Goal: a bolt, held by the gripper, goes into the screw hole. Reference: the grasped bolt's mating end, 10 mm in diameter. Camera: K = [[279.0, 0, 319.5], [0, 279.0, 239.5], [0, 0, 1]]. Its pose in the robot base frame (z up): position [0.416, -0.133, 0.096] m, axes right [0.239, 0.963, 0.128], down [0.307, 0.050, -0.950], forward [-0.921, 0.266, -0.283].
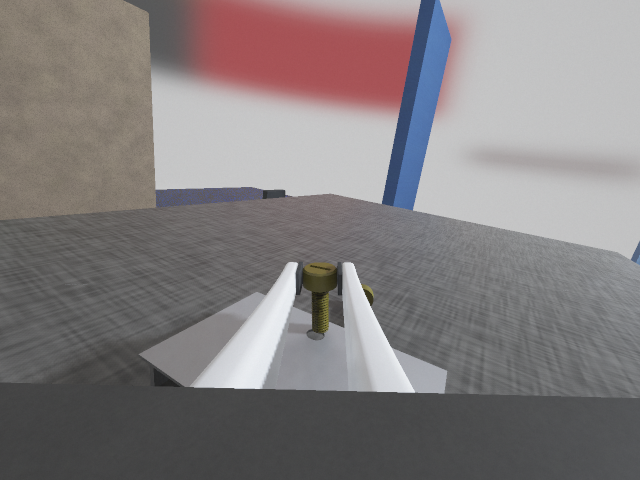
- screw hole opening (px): (315,334)
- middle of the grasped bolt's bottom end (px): (320,328)
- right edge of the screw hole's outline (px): (324,335)
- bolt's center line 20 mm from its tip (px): (320,297)
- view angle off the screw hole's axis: 55°
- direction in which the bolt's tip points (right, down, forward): [0.01, 0.96, 0.28]
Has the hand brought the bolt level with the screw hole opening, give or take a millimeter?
yes
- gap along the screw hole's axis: 1 mm
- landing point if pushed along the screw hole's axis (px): (320,329)
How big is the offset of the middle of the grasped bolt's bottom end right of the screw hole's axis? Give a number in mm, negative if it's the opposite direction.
2
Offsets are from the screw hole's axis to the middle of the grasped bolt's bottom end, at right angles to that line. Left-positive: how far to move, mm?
2 mm
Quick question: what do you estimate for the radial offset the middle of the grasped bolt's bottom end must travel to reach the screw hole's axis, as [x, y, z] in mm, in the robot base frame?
[4.0, -3.8, 0.0]
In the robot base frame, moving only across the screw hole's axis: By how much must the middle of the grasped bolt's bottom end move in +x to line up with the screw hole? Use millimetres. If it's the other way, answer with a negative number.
4
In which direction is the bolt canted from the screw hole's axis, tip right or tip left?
right
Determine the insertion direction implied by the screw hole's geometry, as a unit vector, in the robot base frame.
[0.00, 0.00, -1.00]
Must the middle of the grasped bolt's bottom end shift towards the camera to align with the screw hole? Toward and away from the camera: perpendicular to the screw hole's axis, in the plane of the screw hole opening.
yes
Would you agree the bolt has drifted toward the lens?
No
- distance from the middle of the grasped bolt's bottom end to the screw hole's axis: 6 mm
